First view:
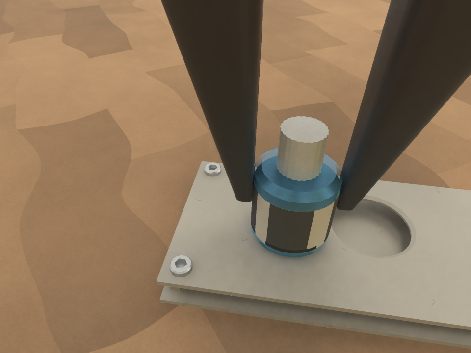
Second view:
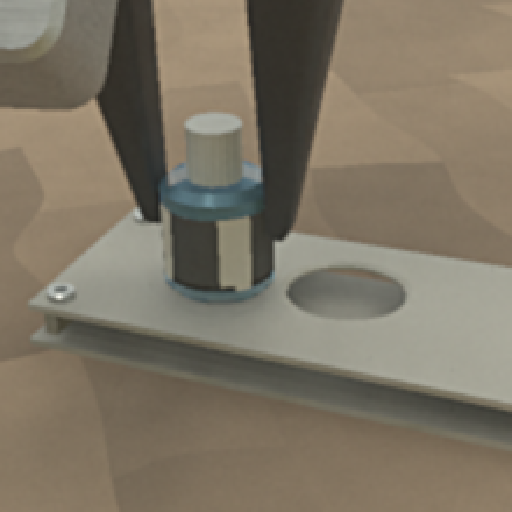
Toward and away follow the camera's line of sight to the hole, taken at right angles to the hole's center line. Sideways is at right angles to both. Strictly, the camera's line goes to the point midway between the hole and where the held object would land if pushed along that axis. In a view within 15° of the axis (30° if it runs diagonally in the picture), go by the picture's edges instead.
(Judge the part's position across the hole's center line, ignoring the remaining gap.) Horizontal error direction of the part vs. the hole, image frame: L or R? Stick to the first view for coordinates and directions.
L
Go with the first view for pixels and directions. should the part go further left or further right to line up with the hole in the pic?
further right
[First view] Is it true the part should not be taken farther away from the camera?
No
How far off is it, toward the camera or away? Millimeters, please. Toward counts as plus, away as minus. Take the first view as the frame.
+12.9 mm
